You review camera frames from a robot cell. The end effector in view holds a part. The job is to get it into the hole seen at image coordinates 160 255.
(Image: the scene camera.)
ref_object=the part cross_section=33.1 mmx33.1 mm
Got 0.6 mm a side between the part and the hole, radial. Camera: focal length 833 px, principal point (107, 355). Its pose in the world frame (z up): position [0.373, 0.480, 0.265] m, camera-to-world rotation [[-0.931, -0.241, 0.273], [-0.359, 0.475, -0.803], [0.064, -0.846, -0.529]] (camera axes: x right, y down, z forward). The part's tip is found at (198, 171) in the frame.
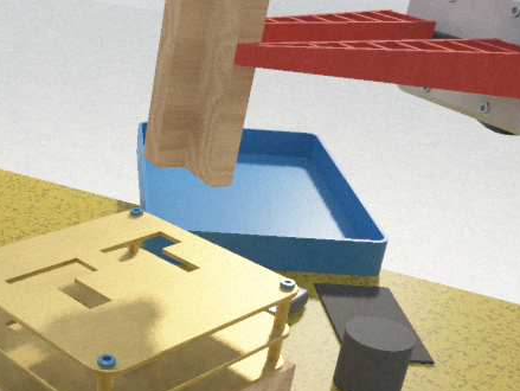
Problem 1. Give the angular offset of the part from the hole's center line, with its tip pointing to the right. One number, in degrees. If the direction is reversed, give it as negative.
-3
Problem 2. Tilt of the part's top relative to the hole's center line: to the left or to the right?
right
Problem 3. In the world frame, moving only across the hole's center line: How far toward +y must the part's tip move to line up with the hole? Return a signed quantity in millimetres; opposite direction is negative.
15
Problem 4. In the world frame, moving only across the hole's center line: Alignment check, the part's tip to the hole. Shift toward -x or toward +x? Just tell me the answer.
+x
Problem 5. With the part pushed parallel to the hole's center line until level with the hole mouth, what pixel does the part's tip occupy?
(189, 245)
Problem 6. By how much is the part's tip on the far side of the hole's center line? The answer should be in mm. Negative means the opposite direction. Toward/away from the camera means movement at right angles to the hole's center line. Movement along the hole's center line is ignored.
12
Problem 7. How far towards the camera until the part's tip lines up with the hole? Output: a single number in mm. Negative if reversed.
12
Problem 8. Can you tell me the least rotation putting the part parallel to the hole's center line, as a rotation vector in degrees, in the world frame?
[-1, 3, 0]
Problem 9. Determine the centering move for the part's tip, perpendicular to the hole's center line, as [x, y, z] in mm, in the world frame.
[7.9, 14.6, 0.0]
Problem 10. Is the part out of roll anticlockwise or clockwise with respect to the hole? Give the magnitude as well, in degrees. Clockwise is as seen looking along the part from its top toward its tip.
18° clockwise
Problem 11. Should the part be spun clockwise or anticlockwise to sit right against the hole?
anticlockwise
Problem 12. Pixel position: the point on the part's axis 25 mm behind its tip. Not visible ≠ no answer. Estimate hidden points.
(210, 107)
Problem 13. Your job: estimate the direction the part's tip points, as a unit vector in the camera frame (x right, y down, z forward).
[-0.12, 0.84, 0.53]
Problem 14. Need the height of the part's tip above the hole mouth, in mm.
31
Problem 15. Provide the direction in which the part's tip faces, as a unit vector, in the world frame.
[0.05, 0.02, -1.00]
